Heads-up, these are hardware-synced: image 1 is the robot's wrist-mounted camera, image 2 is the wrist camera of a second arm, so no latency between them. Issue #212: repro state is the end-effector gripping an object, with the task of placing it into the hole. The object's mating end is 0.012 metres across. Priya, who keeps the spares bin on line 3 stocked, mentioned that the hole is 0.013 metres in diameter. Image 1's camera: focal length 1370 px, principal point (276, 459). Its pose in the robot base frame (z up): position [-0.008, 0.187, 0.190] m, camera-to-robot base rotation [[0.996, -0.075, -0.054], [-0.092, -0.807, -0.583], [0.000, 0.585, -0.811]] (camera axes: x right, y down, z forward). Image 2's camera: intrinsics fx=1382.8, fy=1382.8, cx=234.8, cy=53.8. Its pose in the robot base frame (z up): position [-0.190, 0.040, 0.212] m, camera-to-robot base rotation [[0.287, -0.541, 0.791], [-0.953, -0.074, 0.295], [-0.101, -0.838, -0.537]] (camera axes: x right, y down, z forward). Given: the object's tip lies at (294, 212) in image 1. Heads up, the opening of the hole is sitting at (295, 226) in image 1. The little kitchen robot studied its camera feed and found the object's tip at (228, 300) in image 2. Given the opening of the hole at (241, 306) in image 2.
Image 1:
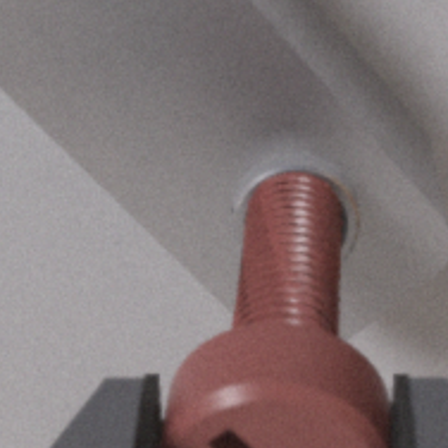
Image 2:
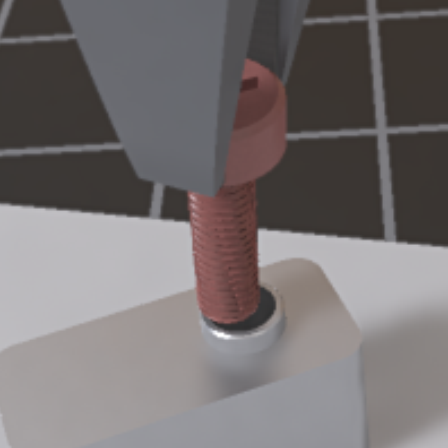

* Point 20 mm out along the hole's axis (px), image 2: (230, 223)
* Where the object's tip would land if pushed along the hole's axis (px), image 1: (294, 208)

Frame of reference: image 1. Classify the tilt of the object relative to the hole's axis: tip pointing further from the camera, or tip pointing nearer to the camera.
Nearer

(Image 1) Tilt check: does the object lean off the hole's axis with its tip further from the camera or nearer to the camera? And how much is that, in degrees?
5.1° nearer

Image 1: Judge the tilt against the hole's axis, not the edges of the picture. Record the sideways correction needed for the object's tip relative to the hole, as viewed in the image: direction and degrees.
Left, 3.1°
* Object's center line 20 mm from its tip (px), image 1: (287, 305)
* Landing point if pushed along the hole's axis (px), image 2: (229, 304)
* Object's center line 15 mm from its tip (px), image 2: (225, 243)

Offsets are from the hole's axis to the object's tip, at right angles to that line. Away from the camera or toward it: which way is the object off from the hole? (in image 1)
toward

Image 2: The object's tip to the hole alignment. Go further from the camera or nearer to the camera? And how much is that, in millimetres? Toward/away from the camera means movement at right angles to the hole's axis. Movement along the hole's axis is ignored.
1 mm nearer

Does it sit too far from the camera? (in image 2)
Yes.
